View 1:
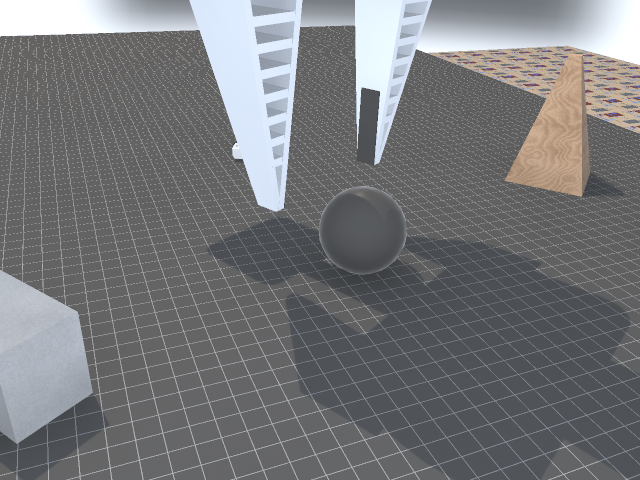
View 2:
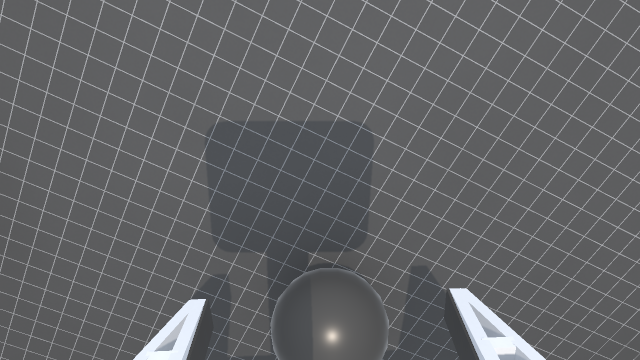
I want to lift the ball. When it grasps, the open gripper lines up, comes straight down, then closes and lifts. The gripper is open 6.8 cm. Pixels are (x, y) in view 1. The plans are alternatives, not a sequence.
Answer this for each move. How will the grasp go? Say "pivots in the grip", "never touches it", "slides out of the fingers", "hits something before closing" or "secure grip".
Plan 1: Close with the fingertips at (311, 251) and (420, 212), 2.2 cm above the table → secure grip
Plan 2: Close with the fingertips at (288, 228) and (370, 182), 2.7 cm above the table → slides out of the fingers
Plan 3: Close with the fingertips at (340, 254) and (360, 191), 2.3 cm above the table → secure grip
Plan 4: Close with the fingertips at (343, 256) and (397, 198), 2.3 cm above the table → secure grip
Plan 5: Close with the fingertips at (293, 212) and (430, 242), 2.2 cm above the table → secure grip
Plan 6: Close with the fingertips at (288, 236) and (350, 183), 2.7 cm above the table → slides out of the fingers
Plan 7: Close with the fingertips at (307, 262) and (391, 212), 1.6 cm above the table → secure grip
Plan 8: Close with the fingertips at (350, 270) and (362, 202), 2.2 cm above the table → secure grip
